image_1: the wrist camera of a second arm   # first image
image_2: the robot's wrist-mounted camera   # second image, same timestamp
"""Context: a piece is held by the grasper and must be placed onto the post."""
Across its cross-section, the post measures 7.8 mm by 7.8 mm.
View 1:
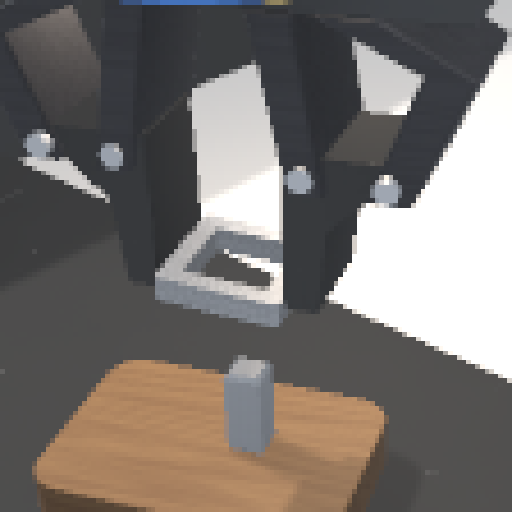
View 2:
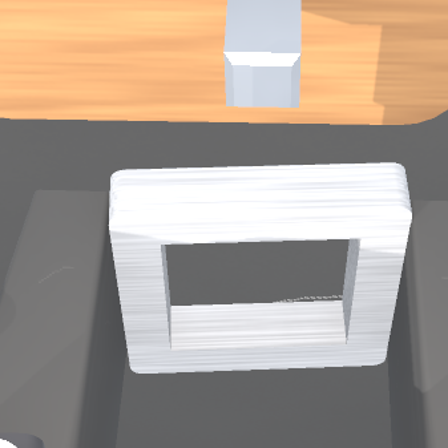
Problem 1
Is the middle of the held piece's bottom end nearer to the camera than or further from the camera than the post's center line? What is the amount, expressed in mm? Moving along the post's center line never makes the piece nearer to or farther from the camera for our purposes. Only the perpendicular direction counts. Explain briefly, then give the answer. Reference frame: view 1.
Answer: View 1: leading end at [240, 280], post at [247, 367]
View 2: leading end at [257, 252], post at [262, 86]
Let g be the gap along the axis, d the offset away from view 1's camera, and s the offset to the right in view 1
s ≈ -0.3 mm
In view 1 it looks 16.7 mm out along the axis: 0.82 g + 0.57 d = 16.7
In view 2 it looks 15.2 mm out along the axis: 0.7 g - 0.65 d - 0.3 s = 15.2
Solving: g = 20.9 mm, d = -0.8 mm
Answer: nearer, 0.8 mm
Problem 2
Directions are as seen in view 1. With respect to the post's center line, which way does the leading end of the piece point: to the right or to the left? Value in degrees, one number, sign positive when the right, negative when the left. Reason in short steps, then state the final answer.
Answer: Leading end at [240, 280]
10 mm back along its center line: [241, 235]
If it were straight, that would be at [237, 234]
The difference has a component of 3.2 px to the right
At about 5.3 px/mm, that's 3.2 / 5.3 = 0.6 mm
Its back end leans asin(0.6 / 10) = 3° that way, so its leading end points to the left
Answer: -3
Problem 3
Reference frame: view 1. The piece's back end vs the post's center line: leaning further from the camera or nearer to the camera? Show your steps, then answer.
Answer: If it were straight, the piece would be seen about 59° from end-on
It's seen about 57° from end-on
Its back end leans 59 - 57 = 2° nearer to the camera, so its leading end points further from the camera
Answer: nearer
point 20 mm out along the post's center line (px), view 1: [242, 282]
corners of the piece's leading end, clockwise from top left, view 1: [207, 236], [323, 262], [278, 330], [153, 299]
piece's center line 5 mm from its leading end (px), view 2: [259, 296]
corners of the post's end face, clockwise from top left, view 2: [232, 65], [291, 66], [290, 107], [234, 106]
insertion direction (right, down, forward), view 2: [0.01, -0.79, 0.61]
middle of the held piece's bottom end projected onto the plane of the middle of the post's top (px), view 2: [262, 92]
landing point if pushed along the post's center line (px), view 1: [246, 369]
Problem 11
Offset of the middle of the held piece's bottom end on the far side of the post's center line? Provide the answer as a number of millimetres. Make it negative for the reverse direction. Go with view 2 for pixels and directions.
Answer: 0.8
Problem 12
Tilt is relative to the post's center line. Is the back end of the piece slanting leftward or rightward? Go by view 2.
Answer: It slants rightward.
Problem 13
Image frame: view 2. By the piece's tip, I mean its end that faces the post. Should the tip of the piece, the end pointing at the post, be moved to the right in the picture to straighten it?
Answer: Yes
